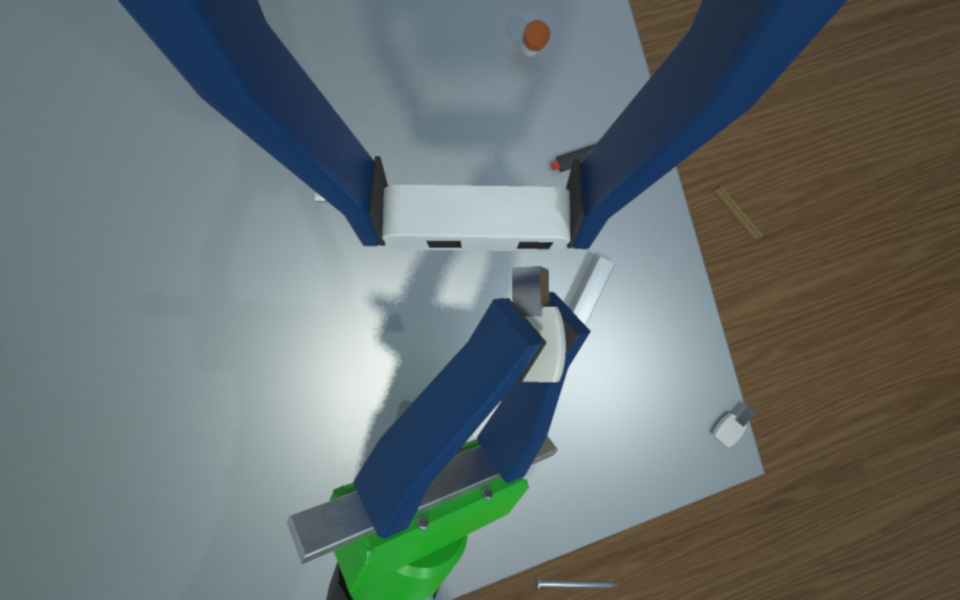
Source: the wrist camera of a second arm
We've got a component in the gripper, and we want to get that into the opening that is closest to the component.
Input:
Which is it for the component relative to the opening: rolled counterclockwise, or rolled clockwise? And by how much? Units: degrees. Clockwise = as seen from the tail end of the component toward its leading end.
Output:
counterclockwise, 26 deg

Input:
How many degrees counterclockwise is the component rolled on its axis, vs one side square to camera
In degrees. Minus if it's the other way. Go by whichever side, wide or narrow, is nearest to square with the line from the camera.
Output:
19

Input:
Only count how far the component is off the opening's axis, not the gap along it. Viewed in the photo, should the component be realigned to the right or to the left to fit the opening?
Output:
Right

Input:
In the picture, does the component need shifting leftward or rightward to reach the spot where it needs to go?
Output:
It needs shifting rightward.

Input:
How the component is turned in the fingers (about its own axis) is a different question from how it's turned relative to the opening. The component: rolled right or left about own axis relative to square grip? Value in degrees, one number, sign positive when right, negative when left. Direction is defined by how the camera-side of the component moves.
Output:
26

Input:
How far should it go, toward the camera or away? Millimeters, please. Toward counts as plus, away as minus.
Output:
+5.4 mm

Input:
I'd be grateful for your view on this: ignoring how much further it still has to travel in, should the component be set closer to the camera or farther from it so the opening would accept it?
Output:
closer

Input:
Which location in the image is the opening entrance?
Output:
[534, 245]

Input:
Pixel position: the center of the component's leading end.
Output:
[530, 268]

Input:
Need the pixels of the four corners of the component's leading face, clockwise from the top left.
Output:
[512, 267], [539, 265], [547, 268], [522, 270]

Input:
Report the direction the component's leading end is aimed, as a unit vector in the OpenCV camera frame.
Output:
[-0.01, -1.00, 0.07]

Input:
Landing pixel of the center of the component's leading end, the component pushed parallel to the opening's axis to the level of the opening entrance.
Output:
[530, 249]
